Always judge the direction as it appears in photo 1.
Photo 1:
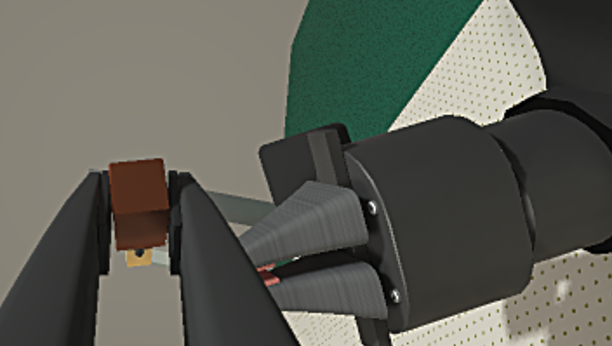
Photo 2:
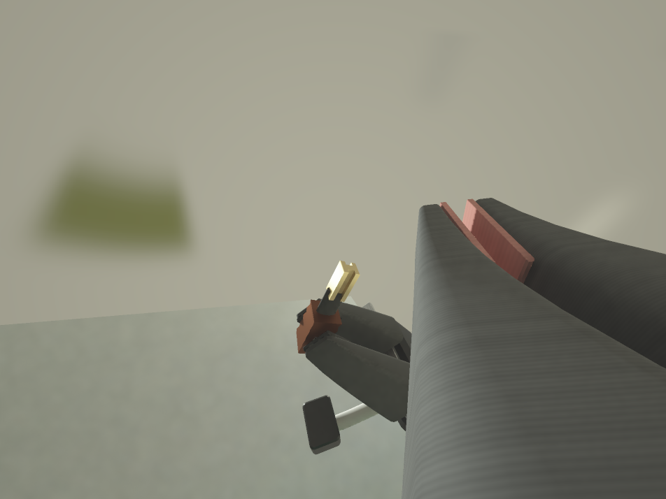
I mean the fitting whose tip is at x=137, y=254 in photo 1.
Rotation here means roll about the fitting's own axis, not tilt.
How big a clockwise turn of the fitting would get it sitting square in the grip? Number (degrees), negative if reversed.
6
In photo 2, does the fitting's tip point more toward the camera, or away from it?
toward
